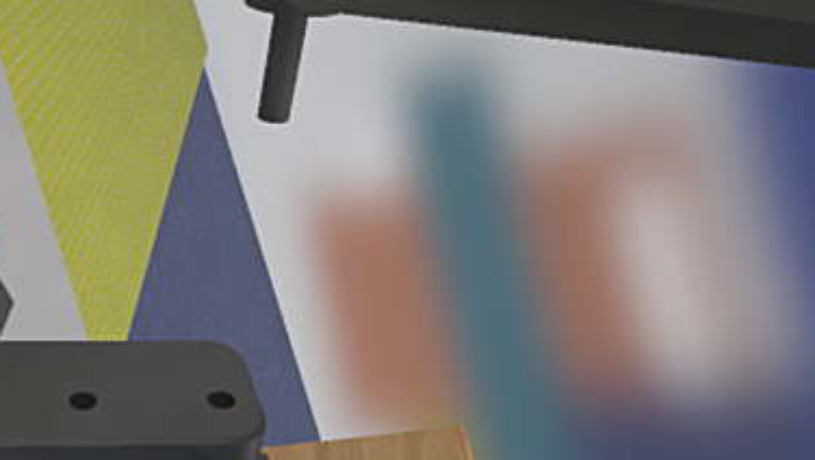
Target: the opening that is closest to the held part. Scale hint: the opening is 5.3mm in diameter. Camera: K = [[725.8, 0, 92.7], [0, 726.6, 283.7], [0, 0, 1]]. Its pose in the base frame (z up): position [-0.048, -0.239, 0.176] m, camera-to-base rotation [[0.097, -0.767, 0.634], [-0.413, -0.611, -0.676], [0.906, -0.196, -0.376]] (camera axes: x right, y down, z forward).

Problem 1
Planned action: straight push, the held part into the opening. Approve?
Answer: Not yet. Tilt the held part's back end 2 deg away from the camera, pivoting on its tip. Shift the held part 0.8 mm left and 3.0 mm away from the camera. Then slide it straight in.
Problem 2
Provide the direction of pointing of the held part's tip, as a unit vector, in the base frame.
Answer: [-0.29, -0.87, -0.40]
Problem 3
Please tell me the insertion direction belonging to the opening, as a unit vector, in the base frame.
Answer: [-0.33, -0.86, -0.39]
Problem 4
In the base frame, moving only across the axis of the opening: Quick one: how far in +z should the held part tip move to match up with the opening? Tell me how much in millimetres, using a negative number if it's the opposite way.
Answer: -0.7
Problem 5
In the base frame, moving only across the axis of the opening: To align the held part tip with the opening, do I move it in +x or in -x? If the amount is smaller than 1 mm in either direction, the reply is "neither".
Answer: +x
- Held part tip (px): (272, 118)
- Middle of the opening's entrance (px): (221, 399)
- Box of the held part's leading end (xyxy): [256, 112, 289, 124]
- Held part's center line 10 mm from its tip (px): (285, 49)
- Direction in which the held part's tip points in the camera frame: [-0.03, 0.83, 0.55]
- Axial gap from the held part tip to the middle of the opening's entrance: 56.0 mm
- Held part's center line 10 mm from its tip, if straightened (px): (284, 48)
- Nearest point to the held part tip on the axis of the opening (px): (268, 111)
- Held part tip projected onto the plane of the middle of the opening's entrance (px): (223, 410)
